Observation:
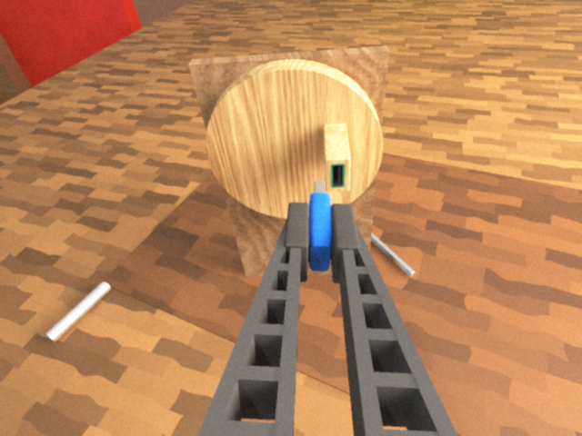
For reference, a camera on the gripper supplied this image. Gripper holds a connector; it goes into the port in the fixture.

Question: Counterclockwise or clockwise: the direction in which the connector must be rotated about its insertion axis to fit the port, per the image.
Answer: counterclockwise
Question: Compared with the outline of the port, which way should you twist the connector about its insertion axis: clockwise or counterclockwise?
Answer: Twist it counterclockwise.
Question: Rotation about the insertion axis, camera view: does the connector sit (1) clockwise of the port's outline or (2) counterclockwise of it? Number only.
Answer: 1
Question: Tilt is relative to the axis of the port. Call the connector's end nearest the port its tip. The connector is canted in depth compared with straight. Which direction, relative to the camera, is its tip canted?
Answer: Away from the camera
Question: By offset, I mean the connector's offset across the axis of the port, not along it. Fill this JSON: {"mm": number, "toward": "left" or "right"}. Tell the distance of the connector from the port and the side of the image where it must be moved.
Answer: {"mm": 8.8, "toward": "right"}
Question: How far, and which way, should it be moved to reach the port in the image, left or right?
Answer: 8.8 mm right
